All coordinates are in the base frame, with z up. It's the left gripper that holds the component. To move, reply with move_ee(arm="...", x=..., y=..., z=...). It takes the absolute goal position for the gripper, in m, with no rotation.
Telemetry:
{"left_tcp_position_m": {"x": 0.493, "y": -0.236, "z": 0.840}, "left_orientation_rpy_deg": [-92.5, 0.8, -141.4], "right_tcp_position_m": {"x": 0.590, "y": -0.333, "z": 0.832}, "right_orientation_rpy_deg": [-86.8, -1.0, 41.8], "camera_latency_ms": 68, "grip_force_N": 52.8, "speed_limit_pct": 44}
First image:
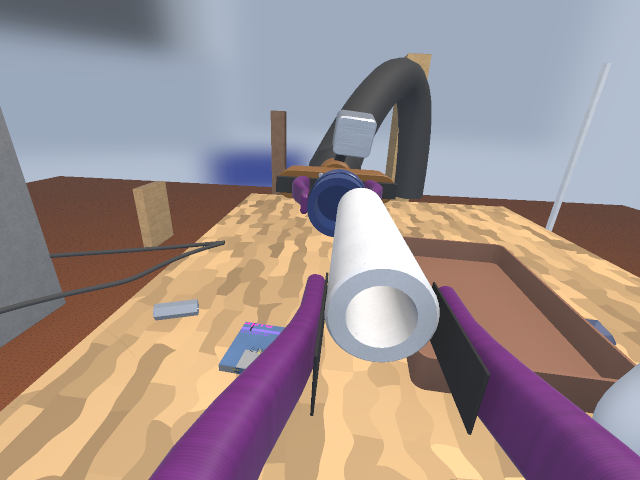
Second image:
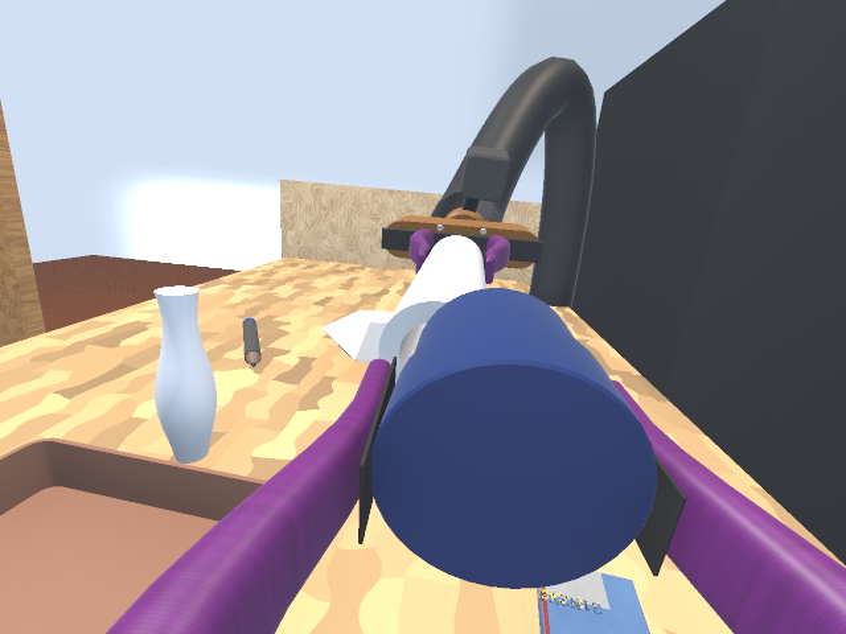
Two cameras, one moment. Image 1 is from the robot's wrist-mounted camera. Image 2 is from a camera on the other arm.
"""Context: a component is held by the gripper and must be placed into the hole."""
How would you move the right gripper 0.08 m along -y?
move_ee(arm="right", x=0.590, y=-0.413, z=0.832)
